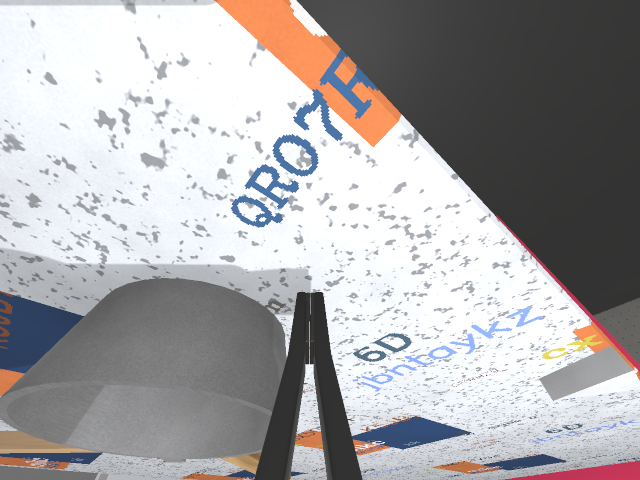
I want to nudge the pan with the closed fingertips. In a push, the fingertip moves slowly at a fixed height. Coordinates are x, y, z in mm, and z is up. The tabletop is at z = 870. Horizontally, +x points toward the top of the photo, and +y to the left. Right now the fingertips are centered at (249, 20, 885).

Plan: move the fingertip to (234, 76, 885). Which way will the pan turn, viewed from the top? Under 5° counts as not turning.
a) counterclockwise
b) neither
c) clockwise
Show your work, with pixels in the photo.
The push goes from (310, 305) to (195, 325).
In the photo, it goes mostly left.
The center of mass is at (197, 375). Projected to the push's height, it's at (199, 368).
The push's line passes above the center of mass.
Pushing left, above the center of mass, turns it counterclockwise.
Answer: a

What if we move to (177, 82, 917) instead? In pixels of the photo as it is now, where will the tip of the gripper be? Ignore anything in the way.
(196, 440)
